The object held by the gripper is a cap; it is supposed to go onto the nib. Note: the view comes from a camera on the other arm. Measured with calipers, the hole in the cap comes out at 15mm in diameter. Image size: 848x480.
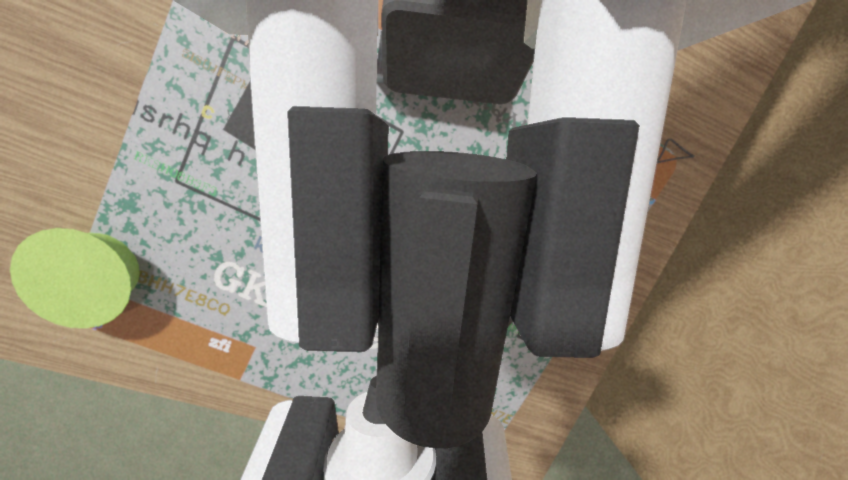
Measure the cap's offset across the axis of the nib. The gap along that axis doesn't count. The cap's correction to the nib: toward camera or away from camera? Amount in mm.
Away from camera, 7.3 mm.
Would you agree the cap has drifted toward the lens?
Yes
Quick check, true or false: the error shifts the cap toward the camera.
True
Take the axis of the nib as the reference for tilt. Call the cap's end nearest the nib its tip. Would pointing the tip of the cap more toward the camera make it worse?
No
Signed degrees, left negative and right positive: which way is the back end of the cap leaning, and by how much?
+2°
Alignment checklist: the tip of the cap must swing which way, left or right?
right
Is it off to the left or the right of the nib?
right
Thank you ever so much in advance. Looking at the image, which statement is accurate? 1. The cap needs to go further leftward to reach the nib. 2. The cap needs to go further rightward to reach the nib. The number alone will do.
1
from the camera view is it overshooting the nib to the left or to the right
to the right
